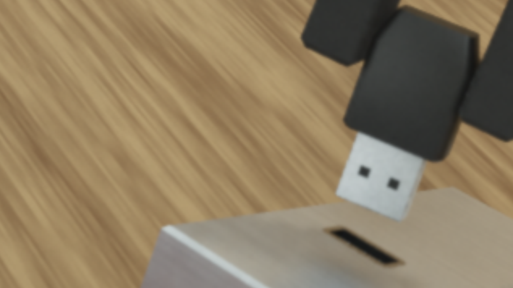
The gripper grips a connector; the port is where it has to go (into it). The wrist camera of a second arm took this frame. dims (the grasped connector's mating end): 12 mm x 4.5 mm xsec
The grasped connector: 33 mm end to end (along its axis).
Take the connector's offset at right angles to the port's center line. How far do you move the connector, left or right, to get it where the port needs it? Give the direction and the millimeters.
1 mm right

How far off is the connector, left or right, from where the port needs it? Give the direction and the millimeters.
1 mm left
